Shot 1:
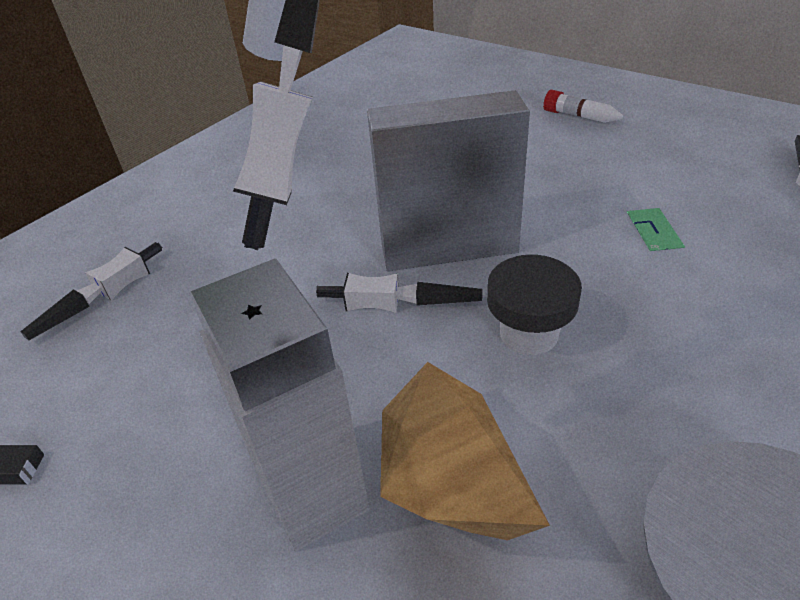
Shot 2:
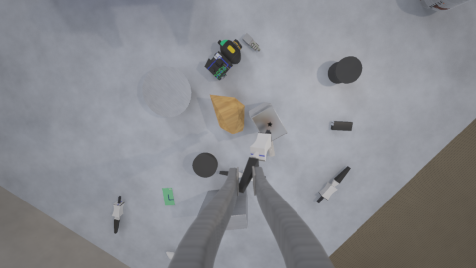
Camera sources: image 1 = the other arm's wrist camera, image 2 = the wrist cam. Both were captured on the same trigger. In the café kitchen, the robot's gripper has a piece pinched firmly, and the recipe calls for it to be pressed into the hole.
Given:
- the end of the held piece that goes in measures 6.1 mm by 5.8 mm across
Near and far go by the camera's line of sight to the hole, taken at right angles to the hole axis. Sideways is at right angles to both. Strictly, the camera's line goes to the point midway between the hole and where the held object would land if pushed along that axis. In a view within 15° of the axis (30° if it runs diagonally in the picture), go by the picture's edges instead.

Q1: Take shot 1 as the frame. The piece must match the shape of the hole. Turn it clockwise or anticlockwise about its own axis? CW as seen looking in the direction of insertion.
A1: anticlockwise
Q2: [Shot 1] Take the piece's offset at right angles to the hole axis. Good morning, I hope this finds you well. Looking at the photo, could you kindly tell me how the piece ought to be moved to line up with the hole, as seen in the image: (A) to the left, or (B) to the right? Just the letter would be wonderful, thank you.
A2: A
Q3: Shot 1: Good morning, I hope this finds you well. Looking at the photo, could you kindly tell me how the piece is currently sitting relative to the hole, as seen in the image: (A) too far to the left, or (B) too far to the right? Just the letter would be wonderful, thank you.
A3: B
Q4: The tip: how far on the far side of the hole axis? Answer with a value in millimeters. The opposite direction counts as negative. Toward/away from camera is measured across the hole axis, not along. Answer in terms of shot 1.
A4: +3.3
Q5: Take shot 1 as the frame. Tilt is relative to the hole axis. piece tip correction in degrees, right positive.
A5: 26
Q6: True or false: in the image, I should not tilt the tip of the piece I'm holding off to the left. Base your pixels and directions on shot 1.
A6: True
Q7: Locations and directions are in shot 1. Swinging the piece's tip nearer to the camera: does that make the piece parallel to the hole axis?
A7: no
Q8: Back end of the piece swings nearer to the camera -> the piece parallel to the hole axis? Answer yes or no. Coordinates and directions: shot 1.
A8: yes
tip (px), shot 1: (252, 246)
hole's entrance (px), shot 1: (252, 311)
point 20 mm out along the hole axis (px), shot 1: (235, 257)
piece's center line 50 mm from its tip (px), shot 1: (291, 57)
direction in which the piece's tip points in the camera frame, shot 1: [-0.28, 0.90, 0.34]
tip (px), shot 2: (268, 131)
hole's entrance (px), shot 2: (269, 124)
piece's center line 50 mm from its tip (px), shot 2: (255, 160)
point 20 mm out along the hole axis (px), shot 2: (272, 126)
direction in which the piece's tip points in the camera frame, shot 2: [0.37, -0.53, 0.76]
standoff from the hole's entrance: 19.7 mm
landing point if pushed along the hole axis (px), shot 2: (266, 128)
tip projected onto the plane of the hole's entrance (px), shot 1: (267, 299)
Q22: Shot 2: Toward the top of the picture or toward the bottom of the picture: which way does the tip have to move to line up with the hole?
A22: up
